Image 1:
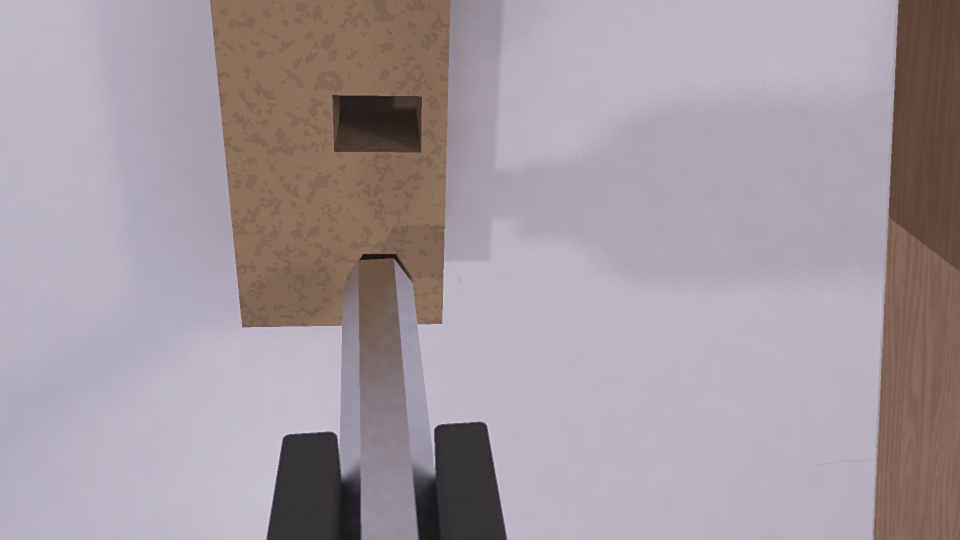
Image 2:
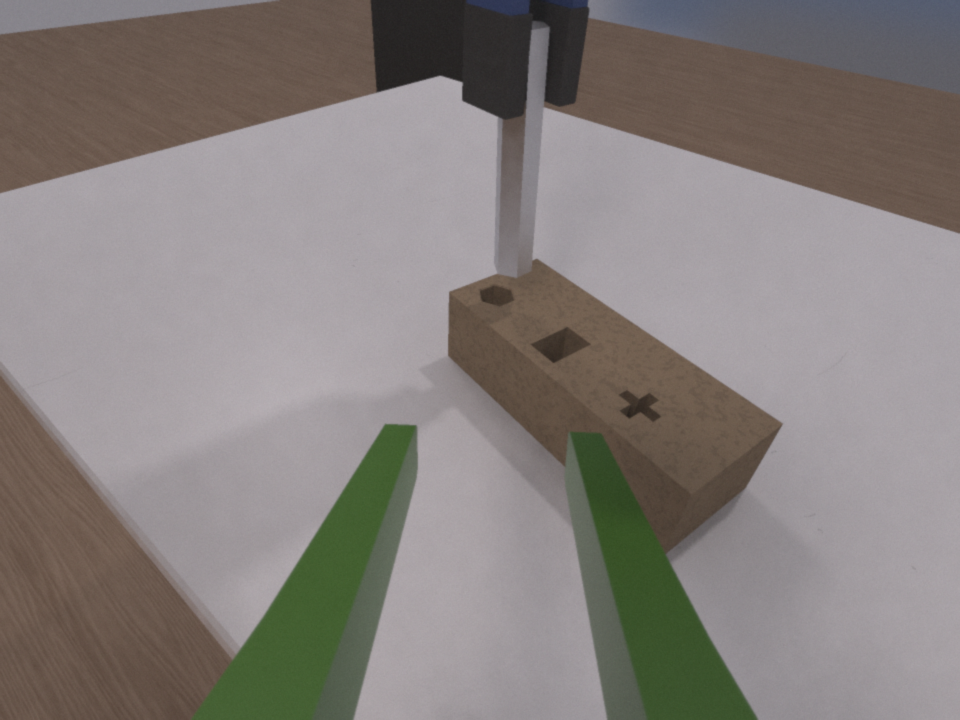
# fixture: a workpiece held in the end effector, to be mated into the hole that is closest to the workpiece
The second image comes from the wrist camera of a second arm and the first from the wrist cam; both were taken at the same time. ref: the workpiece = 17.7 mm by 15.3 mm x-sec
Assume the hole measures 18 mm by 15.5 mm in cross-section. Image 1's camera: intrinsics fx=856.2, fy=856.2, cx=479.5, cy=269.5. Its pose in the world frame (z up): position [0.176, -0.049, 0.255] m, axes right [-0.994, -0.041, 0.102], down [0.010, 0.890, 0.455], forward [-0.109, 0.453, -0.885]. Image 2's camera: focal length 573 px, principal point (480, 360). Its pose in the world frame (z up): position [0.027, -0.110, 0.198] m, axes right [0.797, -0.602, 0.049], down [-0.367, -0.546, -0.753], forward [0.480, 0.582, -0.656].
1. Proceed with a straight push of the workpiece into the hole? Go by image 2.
Not yet. Tilt the workpiece's rear end 2° right, pivoting on its tip. Twist it 3° clockwise, as seen from its rear end. Move the workpiece 0.6 cm left and 0.6 cm away from the camera. Then guide it straight in.
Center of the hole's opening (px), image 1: (379, 279)
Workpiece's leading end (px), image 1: (377, 285)
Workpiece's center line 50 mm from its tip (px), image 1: (383, 407)
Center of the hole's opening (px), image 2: (496, 294)
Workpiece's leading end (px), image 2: (512, 267)
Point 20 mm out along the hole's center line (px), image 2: (499, 258)
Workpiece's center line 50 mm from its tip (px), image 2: (518, 157)
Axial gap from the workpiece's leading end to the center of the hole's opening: 2.0 cm
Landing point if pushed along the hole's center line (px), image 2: (508, 303)
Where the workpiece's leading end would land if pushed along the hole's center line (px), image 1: (378, 251)

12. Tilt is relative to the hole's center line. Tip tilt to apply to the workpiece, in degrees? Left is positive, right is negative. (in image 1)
-2°

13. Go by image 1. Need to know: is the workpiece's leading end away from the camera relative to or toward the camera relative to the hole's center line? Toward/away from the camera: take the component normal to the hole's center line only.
Toward

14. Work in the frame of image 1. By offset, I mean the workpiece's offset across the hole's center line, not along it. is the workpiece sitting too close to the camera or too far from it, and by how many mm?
too close to the camera, 9 mm
